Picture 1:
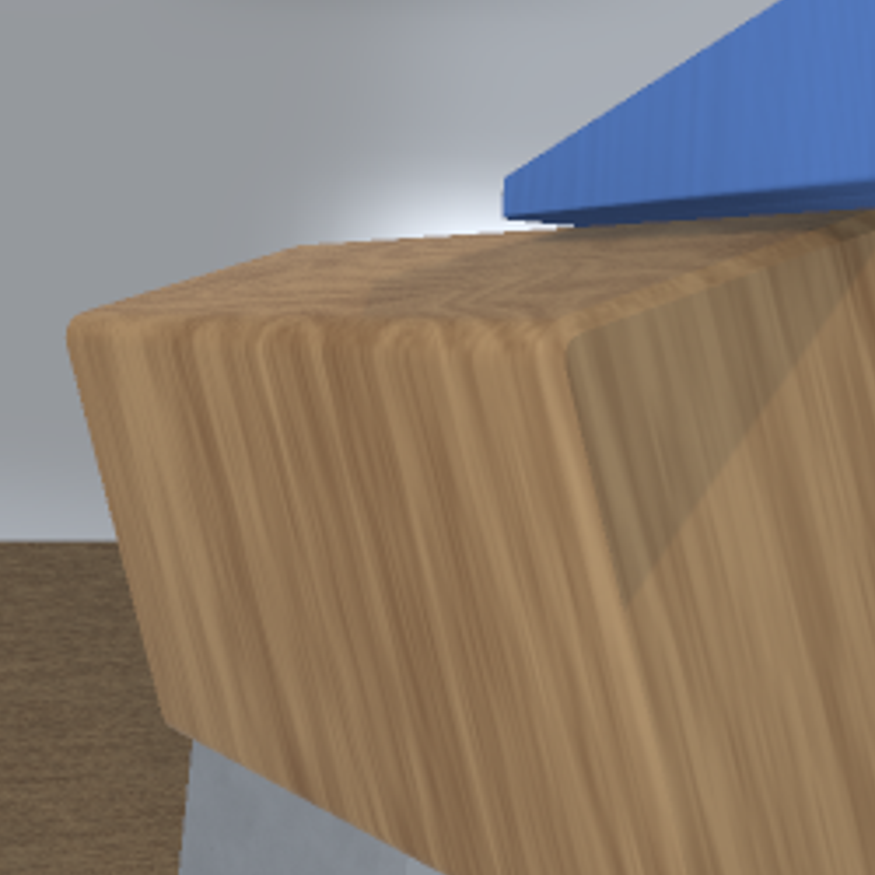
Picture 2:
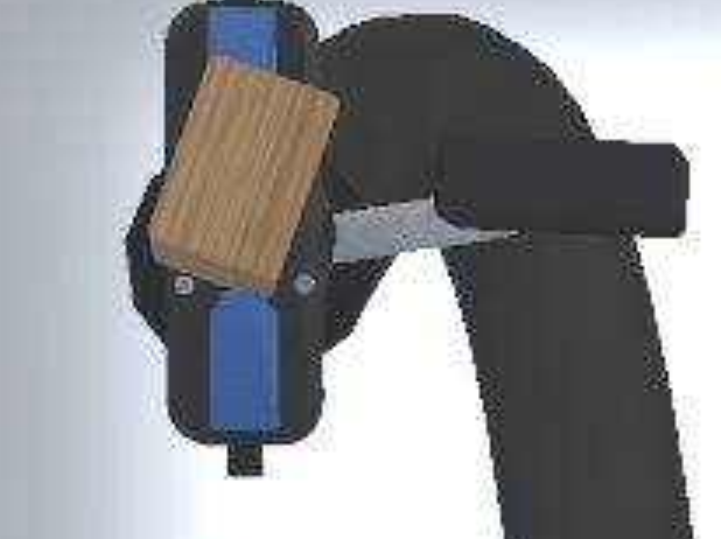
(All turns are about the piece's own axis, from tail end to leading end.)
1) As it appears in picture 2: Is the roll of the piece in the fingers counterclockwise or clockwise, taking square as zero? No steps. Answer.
Clockwise

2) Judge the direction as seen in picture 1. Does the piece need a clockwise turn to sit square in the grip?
Yes

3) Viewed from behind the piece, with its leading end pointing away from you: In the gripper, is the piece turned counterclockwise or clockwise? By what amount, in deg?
20 deg counterclockwise

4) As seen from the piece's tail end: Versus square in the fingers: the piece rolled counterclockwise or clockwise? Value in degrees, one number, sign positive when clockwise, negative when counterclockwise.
-20
